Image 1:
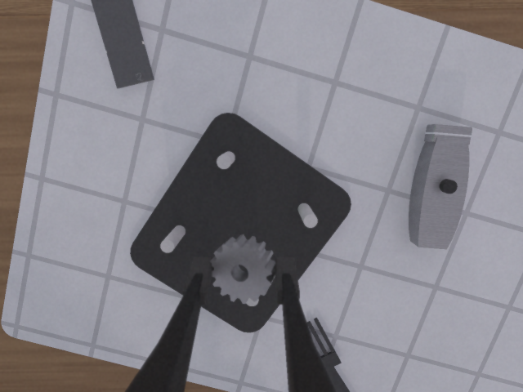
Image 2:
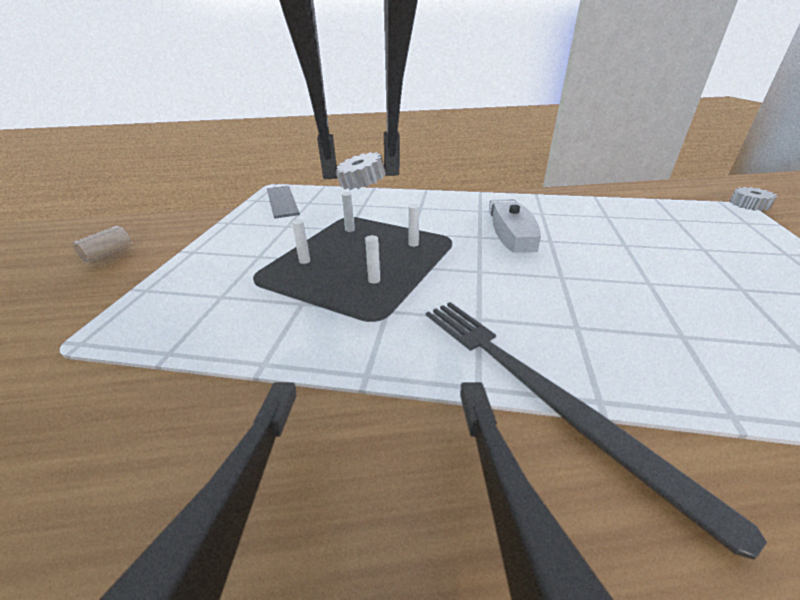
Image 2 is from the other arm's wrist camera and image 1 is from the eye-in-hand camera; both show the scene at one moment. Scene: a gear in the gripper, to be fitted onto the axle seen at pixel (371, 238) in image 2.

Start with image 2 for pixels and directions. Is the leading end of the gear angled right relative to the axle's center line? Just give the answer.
Yes
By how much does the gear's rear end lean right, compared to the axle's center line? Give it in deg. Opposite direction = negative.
-14.2
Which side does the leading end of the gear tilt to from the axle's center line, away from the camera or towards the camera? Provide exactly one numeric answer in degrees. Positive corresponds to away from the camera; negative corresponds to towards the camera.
1.4
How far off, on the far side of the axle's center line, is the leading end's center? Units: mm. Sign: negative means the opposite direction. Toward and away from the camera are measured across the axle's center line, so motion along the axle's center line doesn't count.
32.0
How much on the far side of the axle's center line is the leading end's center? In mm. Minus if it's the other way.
32.0
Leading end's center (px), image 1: (246,264)
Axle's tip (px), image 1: (251,300)
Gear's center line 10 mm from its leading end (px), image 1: (240,272)
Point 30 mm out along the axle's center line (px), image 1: (250,330)
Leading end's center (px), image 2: (363,179)
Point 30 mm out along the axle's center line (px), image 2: (368,188)
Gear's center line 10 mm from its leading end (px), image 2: (358,163)
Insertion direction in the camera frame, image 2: [0.02, 0.81, 0.59]
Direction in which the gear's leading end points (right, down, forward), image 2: [0.26, 0.75, 0.61]
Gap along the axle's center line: 25.2 mm
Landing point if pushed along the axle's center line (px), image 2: (366,217)
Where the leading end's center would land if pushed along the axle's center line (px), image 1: (248,246)
